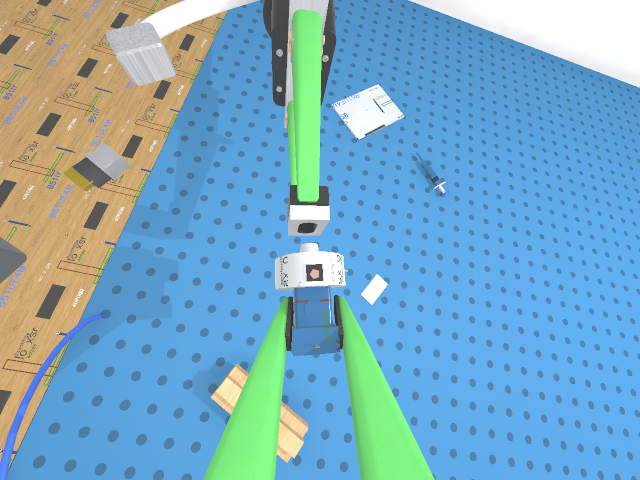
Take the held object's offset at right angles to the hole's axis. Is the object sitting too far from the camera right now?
No
